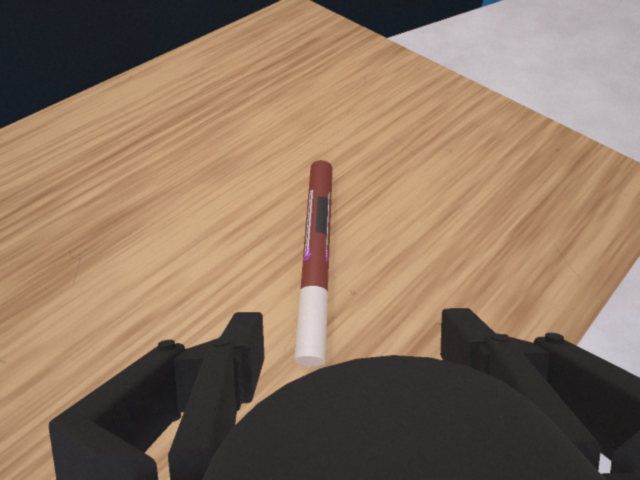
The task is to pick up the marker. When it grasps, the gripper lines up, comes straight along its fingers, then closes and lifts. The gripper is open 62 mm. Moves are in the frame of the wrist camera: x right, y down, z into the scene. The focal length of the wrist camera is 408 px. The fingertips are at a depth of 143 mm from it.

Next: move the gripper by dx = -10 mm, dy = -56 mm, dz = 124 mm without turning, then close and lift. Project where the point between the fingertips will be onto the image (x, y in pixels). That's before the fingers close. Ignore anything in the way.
(322, 205)

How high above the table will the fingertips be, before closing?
13 mm

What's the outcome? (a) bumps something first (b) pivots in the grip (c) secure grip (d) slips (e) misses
c

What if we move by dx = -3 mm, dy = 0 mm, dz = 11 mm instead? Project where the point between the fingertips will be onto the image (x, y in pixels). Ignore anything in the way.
(343, 328)

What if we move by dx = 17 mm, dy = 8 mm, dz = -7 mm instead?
(403, 362)

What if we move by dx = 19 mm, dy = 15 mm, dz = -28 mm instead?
(427, 413)

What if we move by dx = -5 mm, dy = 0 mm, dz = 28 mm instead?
(334, 319)
